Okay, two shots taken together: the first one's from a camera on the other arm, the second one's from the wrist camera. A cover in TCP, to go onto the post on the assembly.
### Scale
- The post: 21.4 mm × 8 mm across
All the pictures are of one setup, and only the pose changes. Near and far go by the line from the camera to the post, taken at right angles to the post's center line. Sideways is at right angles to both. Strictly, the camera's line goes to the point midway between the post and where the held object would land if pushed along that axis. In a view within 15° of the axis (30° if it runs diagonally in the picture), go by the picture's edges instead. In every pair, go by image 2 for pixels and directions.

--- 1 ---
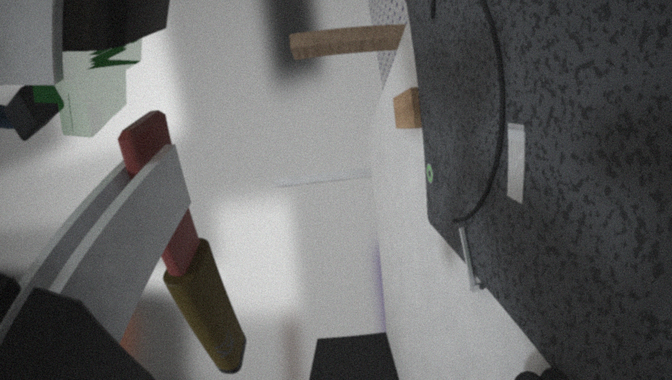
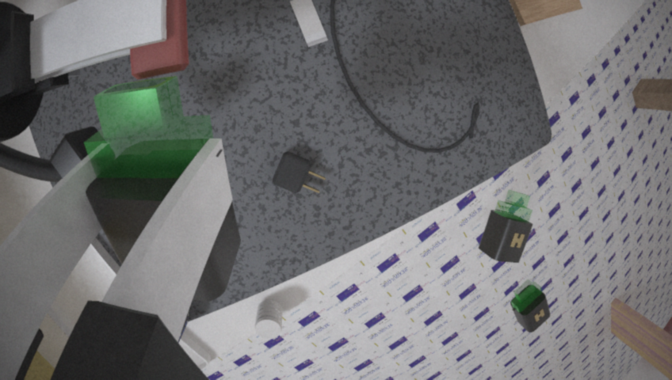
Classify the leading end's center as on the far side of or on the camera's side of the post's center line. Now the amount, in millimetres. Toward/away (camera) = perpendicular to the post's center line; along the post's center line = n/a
camera's side, 15.2 mm
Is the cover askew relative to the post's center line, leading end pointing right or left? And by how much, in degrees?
left, 4°
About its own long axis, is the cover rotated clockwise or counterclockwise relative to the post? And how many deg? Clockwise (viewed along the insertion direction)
counterclockwise, 9°
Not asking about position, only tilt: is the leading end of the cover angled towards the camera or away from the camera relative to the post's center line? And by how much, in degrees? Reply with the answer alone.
towards, 14°

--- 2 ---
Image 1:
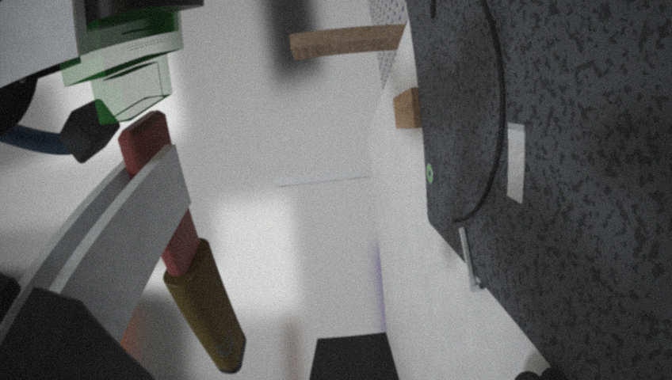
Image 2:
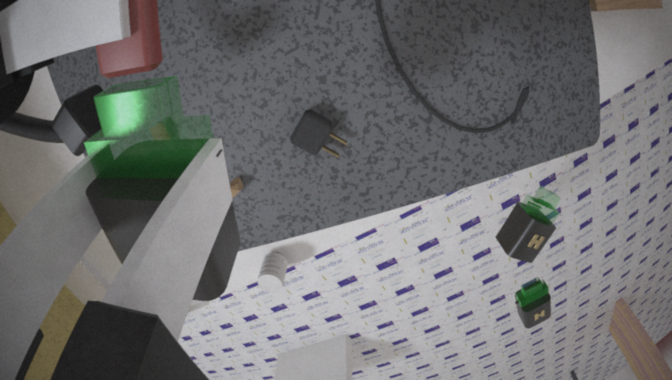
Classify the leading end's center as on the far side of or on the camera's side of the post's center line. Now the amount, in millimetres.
0.0 mm
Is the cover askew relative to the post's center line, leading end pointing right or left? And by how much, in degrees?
0°
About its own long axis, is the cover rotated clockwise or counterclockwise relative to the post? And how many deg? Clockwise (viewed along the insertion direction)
0°
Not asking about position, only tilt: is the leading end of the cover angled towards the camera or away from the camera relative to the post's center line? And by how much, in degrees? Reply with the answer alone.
0°
